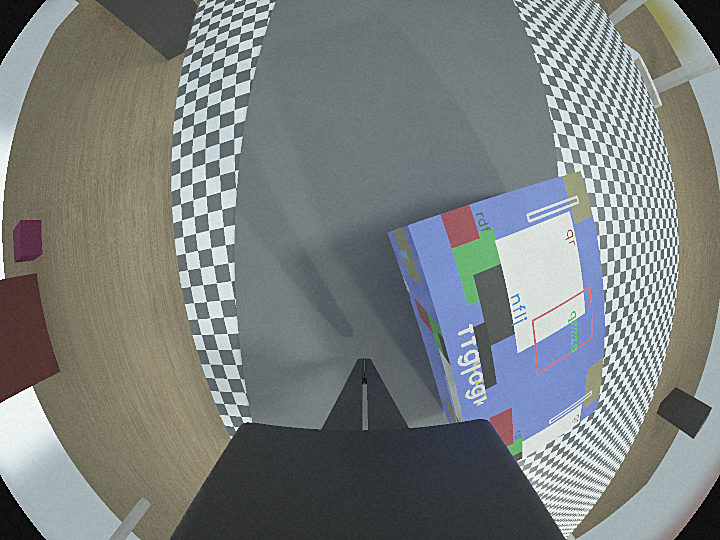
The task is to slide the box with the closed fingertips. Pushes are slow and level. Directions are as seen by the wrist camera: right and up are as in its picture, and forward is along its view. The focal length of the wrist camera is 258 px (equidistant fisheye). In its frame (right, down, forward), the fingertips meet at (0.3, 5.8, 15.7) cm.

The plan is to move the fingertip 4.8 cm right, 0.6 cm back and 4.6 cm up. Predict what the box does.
It slides, and turns clockwise by about 20° (seen from above).

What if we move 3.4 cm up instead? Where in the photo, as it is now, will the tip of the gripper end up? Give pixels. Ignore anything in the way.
(364, 309)
